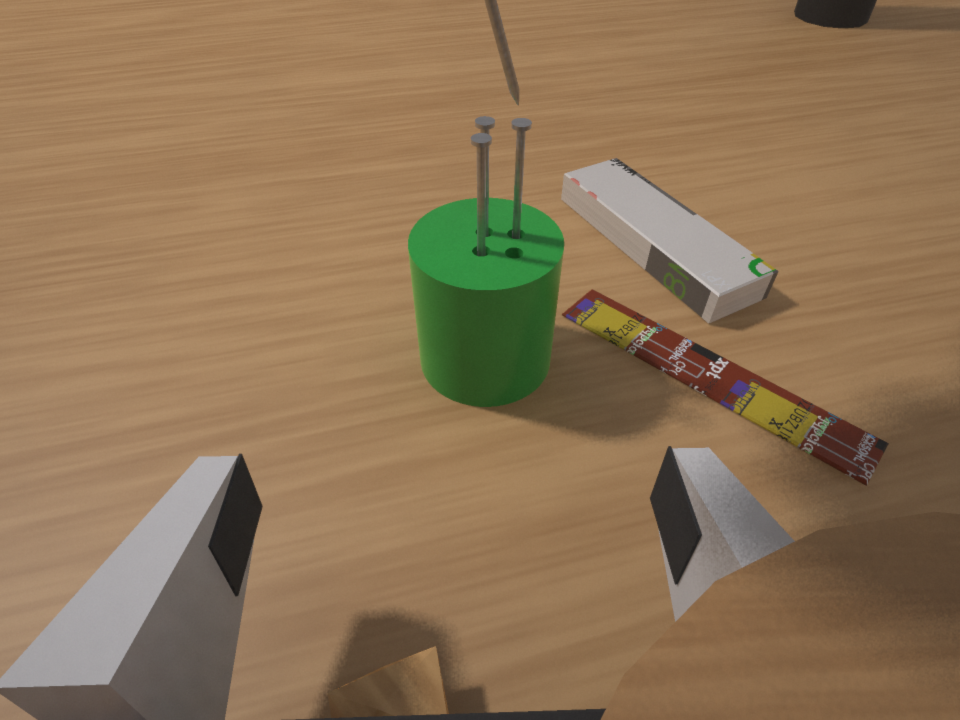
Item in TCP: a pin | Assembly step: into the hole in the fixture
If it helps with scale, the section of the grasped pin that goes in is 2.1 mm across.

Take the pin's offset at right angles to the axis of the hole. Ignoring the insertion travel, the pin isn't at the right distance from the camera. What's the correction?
Move it farther from the camera.

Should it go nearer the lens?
No

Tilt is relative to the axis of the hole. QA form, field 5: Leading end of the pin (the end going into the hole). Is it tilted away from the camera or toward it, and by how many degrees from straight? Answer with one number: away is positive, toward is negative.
8°

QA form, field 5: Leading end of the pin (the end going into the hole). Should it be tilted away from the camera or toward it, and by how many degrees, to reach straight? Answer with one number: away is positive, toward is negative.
-8°

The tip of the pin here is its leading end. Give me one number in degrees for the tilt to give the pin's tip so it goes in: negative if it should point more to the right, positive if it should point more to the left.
+16°

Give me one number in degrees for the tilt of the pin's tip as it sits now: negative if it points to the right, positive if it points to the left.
-16°
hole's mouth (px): [514, 252]
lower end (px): [518, 105]
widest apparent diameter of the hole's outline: 19 px
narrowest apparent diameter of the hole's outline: 11 px
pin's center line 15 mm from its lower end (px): [498, 31]
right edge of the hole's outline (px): [523, 253]
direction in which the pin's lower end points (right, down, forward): [0.29, 0.57, 0.77]
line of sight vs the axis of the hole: 54 degrees
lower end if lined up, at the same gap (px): [521, 103]
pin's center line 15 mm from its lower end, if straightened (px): [521, 23]
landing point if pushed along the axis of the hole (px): [511, 254]
